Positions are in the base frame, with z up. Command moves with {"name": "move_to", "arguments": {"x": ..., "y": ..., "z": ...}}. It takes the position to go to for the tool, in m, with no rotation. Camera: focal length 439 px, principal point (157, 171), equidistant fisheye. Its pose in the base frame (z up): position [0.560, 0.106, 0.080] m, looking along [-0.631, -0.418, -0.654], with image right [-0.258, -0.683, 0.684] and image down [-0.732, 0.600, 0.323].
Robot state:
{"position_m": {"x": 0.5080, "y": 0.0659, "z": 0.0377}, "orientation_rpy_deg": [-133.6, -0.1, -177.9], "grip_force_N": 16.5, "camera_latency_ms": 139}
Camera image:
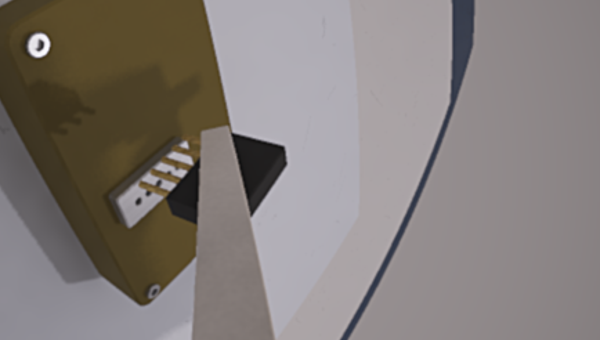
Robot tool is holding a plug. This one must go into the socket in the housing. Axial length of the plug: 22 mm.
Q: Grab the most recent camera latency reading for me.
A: 139 ms
